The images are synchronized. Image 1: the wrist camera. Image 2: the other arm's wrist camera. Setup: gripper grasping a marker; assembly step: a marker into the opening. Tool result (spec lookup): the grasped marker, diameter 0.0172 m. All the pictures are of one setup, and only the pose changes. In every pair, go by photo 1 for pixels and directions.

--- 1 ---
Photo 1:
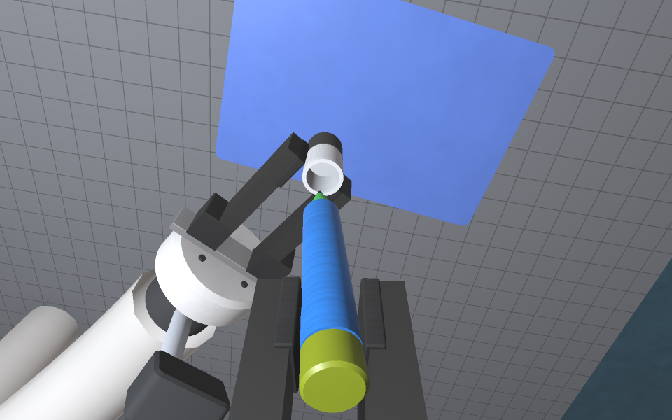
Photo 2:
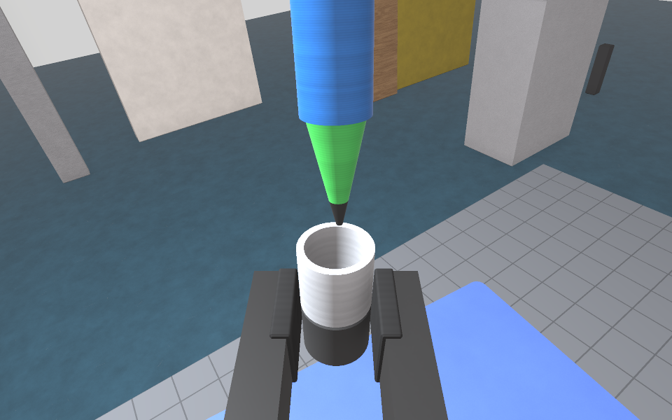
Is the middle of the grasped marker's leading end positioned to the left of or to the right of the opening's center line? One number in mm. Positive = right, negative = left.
-1.1
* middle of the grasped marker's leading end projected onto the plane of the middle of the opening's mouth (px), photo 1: [320, 183]

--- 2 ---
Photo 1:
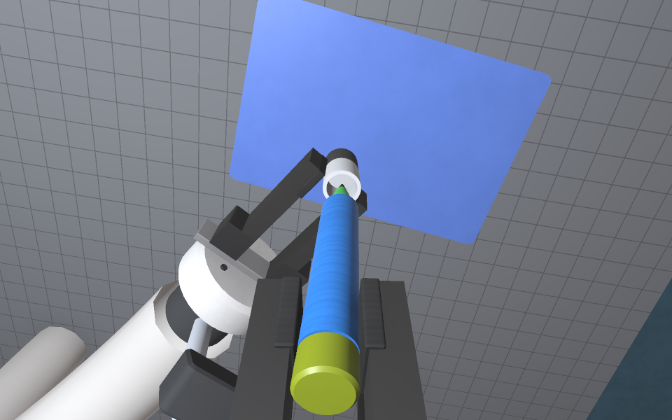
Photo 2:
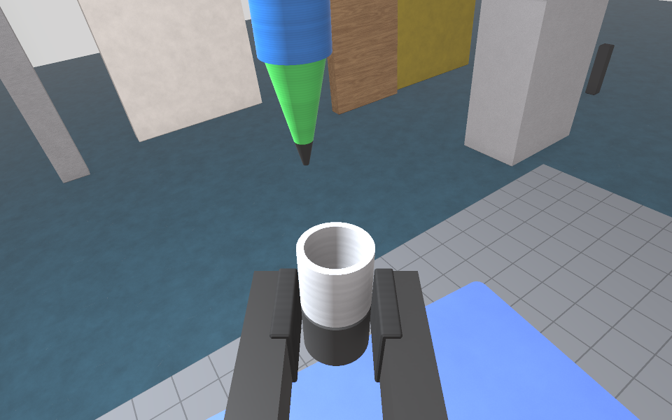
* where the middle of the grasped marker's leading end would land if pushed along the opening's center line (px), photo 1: [341, 170]
